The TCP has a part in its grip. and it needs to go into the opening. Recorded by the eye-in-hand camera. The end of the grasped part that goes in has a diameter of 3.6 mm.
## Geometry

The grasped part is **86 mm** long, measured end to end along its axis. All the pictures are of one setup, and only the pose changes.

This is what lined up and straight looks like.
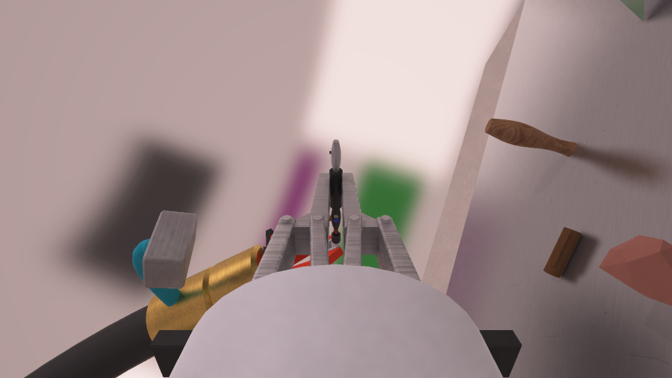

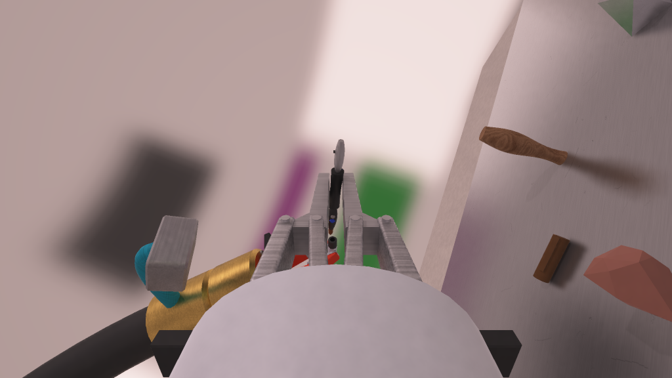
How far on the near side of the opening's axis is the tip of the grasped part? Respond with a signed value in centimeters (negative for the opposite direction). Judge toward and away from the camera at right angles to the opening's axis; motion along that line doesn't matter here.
0.2
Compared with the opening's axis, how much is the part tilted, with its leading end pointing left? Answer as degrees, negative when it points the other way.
4
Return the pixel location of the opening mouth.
x=332, y=239
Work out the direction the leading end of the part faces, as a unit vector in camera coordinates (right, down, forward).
[-0.09, 0.75, 0.65]

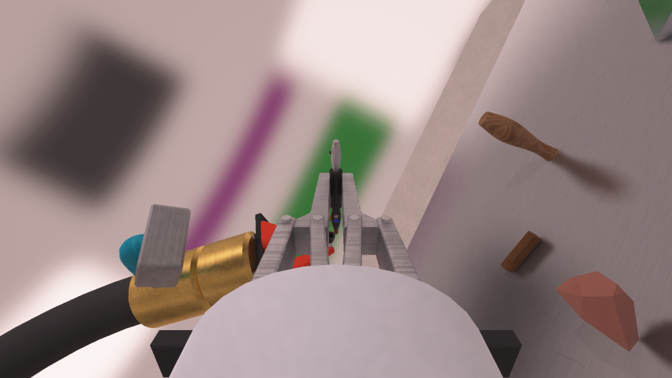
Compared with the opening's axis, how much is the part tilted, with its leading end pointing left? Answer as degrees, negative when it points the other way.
-13
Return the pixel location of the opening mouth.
x=330, y=235
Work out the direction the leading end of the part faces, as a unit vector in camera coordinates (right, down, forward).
[0.00, 0.75, 0.66]

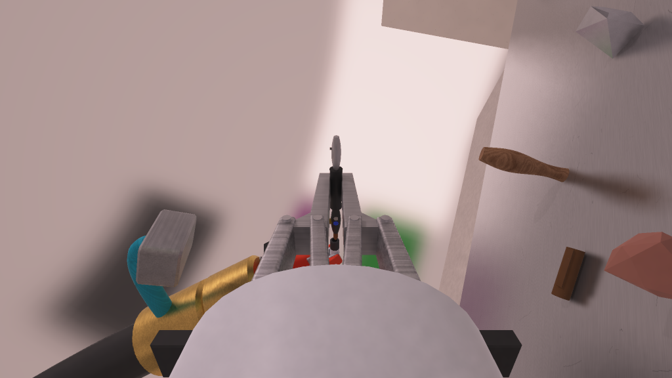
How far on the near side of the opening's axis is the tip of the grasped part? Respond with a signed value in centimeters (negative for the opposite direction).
0.2
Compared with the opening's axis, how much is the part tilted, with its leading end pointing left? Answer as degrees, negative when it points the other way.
0
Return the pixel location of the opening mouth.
x=334, y=240
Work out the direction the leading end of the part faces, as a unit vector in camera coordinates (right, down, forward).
[-0.01, 0.82, 0.57]

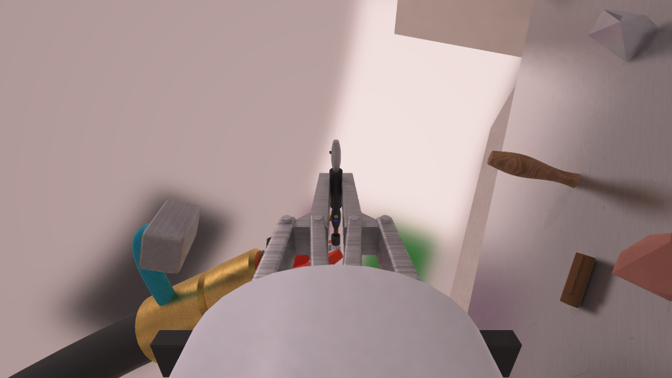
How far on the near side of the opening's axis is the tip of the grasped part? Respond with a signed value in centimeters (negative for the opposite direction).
-0.1
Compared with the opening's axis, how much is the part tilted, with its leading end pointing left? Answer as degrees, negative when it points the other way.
0
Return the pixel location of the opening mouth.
x=335, y=235
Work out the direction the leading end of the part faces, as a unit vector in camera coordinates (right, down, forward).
[0.00, 0.75, 0.66]

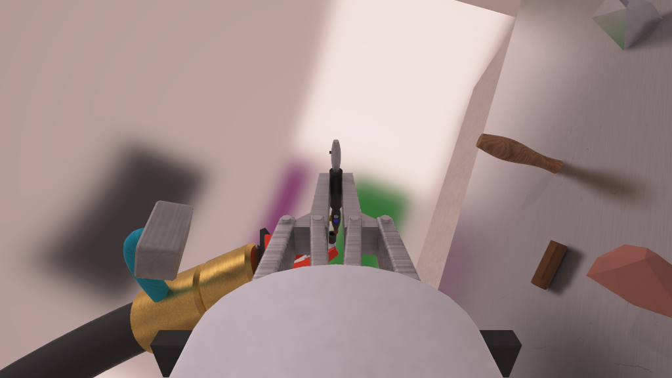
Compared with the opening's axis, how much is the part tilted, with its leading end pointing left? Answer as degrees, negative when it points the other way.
-3
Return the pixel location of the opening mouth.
x=332, y=233
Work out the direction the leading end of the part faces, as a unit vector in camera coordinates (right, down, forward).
[0.00, 0.75, 0.66]

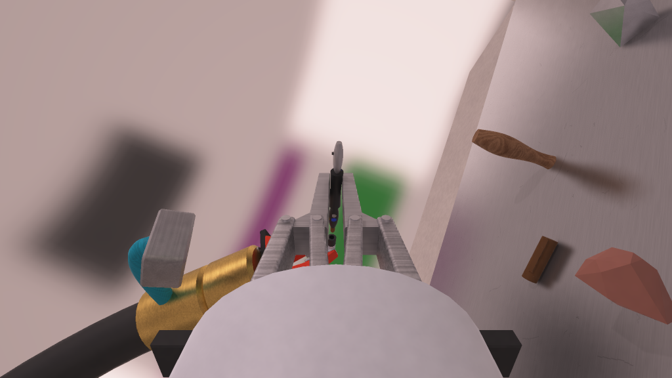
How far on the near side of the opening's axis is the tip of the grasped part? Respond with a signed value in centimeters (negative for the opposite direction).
0.0
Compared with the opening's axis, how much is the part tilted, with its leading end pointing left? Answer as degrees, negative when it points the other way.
-1
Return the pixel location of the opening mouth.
x=331, y=237
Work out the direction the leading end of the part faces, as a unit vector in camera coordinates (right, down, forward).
[-0.05, 0.72, 0.69]

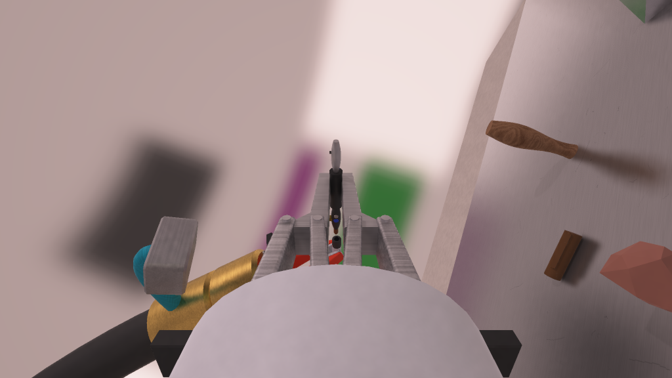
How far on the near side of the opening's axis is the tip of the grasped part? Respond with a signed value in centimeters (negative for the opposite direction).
-0.3
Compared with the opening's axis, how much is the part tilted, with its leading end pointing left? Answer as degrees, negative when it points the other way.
0
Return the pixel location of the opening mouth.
x=336, y=238
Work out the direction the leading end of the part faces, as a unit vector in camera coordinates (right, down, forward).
[0.00, 0.75, 0.66]
